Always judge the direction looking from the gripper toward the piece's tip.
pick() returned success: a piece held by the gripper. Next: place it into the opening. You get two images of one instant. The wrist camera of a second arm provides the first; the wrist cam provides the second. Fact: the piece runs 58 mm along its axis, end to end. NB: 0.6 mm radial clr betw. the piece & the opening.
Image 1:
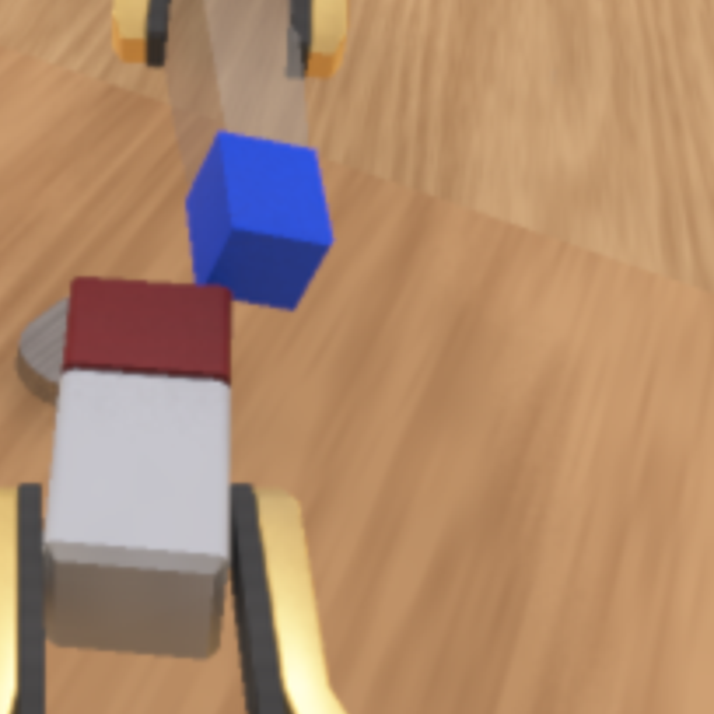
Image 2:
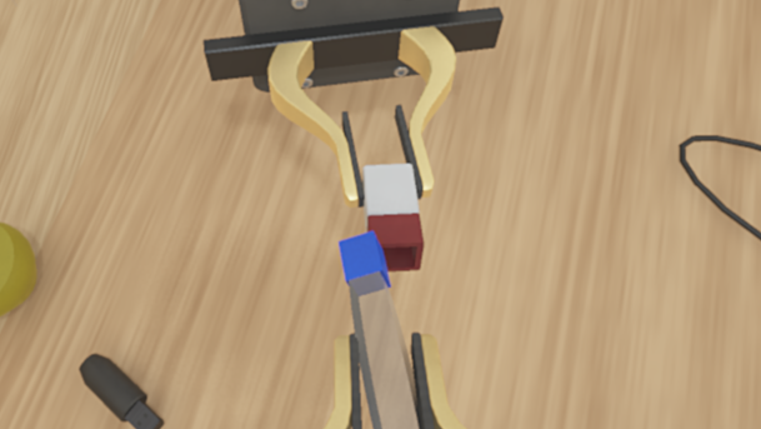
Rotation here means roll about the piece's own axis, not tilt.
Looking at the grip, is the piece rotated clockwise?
No

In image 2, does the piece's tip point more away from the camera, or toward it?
Away

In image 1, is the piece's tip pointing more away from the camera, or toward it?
Toward
